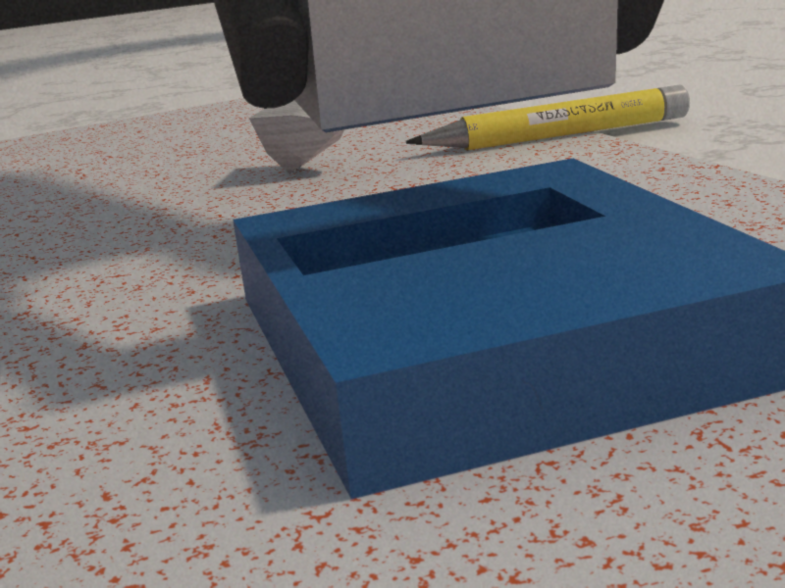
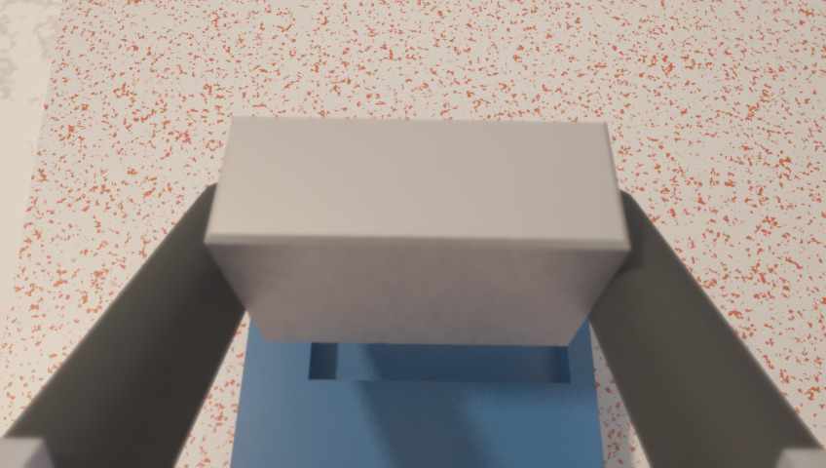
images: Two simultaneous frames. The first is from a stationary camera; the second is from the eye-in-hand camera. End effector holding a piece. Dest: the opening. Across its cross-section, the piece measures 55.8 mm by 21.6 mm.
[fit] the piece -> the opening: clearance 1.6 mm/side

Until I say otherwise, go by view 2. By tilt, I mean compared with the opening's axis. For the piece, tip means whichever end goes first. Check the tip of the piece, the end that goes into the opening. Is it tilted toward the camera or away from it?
Toward the camera
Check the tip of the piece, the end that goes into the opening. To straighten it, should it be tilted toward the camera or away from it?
Away from it
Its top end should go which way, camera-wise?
Toward the camera.
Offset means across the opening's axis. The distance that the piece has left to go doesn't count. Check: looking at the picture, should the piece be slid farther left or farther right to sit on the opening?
Farther right
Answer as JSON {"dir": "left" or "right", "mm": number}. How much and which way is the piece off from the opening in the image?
{"dir": "left", "mm": 5.2}
